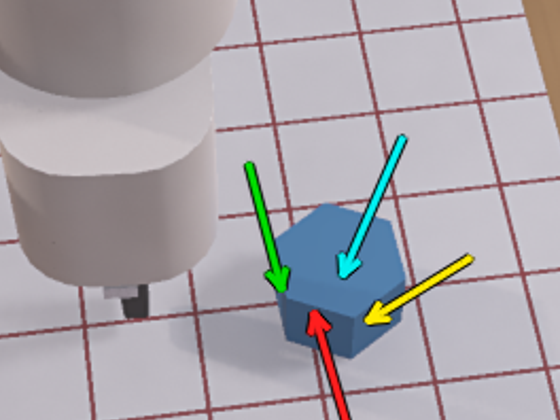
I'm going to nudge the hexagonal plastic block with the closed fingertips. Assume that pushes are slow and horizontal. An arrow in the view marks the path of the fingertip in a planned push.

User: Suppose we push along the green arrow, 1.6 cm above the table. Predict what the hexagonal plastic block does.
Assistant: It slides, and turns counterclockwise by about 35° (seen from above).
